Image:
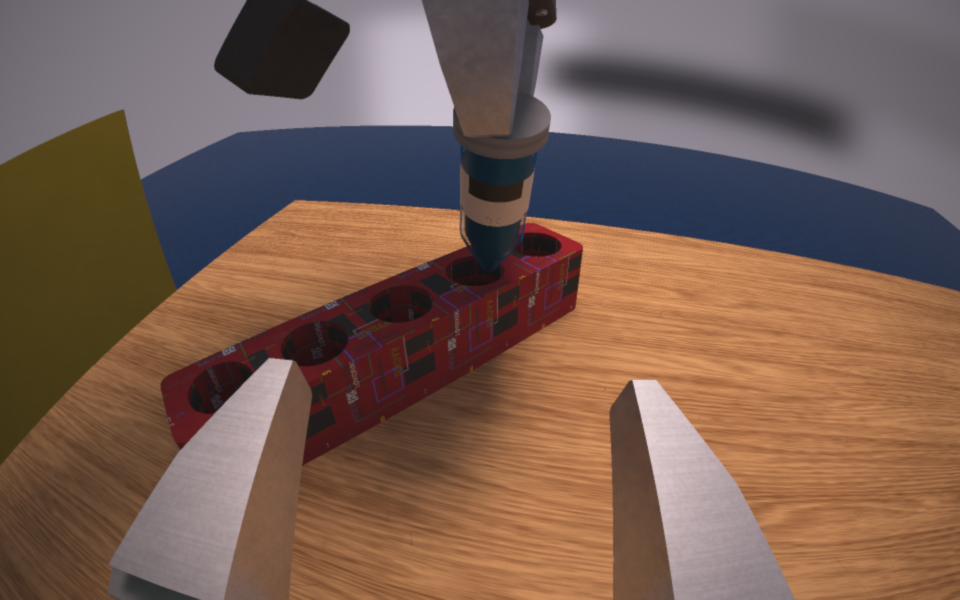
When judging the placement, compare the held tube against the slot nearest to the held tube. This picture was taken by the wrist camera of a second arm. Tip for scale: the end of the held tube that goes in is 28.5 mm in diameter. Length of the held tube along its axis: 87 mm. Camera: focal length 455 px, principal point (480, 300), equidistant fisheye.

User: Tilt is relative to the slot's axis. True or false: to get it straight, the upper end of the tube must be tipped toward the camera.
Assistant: False
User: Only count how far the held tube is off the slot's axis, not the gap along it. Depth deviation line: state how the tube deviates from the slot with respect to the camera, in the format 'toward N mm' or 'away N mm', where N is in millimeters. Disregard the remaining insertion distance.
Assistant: toward 1.7 mm
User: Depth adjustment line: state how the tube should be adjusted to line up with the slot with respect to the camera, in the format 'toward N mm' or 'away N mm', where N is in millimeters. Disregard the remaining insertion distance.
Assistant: away 1.7 mm
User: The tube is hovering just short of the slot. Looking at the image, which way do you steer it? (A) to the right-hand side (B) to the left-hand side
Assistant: B
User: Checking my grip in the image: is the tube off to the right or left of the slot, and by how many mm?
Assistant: Right, 6.7 mm
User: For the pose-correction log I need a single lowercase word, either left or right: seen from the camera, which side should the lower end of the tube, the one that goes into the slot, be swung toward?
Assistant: right
